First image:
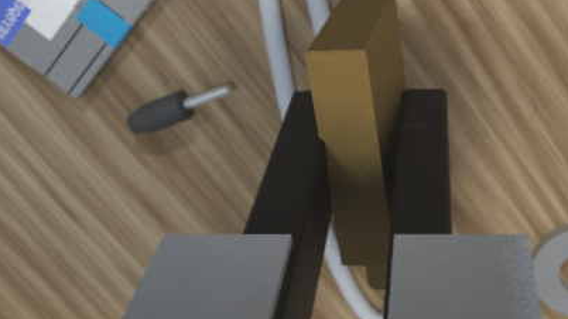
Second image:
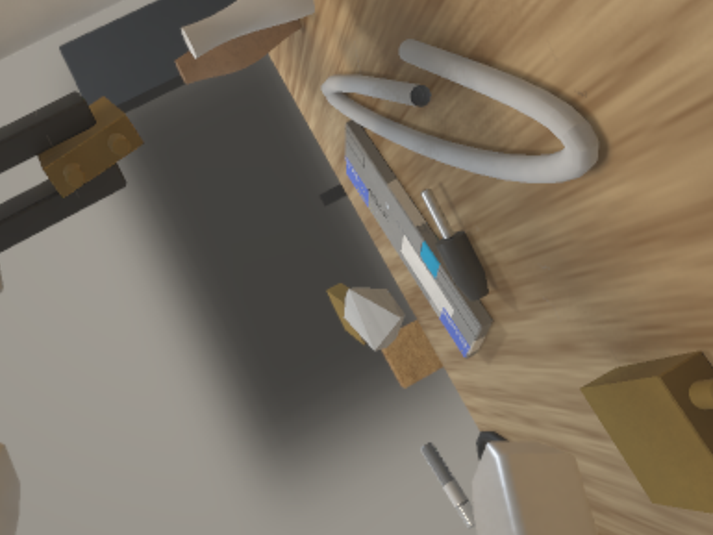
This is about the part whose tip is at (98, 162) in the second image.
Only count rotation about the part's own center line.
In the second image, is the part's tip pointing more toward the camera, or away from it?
Toward
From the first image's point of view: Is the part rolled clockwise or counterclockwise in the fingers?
Clockwise
